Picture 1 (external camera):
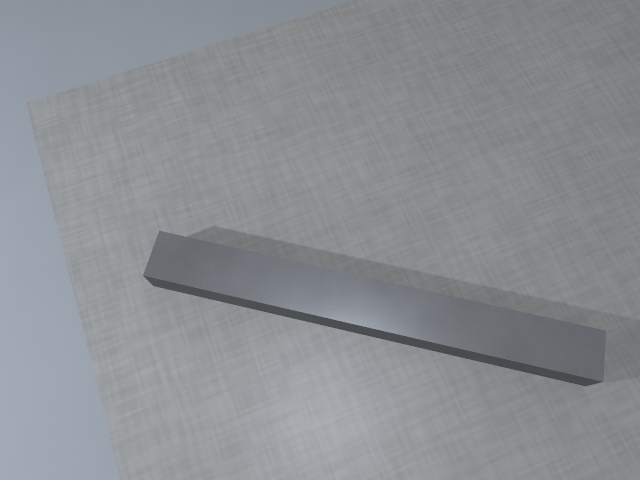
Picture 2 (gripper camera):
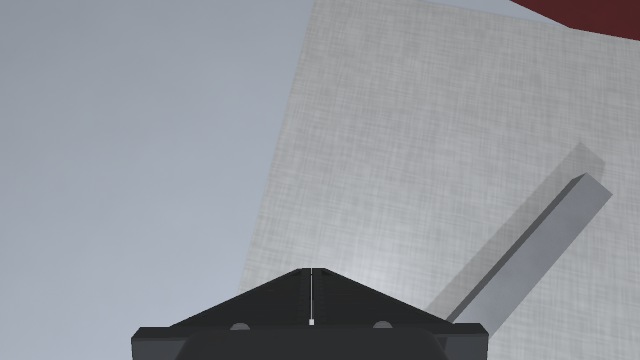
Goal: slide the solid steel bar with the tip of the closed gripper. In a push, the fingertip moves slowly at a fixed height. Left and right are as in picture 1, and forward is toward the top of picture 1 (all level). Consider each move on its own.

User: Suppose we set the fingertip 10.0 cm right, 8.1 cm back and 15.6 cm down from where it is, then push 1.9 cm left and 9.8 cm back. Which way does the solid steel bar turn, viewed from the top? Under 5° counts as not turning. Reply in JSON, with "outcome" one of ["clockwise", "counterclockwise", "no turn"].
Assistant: {"outcome": "clockwise"}

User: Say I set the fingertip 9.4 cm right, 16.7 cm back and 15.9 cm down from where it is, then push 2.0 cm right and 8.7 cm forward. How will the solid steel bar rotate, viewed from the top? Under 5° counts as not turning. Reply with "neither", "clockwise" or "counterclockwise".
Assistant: counterclockwise

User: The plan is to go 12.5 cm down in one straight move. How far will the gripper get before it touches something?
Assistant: All the way

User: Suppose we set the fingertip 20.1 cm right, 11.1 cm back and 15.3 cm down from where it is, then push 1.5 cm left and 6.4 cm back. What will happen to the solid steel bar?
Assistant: It slides, and turns clockwise by about 15° (seen from above).

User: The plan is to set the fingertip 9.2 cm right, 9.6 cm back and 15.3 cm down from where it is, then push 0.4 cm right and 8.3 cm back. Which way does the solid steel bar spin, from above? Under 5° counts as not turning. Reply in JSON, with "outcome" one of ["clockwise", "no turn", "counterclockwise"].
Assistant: {"outcome": "clockwise"}

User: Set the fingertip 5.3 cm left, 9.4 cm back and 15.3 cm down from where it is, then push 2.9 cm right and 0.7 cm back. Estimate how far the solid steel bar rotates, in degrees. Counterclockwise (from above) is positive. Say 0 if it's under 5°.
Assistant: 0

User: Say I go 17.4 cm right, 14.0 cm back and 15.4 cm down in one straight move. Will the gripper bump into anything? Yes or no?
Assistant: Yes

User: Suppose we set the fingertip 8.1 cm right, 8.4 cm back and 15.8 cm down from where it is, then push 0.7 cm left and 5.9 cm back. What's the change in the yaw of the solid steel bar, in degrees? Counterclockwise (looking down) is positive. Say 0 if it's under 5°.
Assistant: 22

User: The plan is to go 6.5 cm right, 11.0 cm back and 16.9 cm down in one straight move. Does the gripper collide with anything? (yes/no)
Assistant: yes

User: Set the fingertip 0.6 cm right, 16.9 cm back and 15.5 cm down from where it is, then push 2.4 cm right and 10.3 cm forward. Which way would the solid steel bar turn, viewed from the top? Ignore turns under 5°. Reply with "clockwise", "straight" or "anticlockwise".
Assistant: clockwise
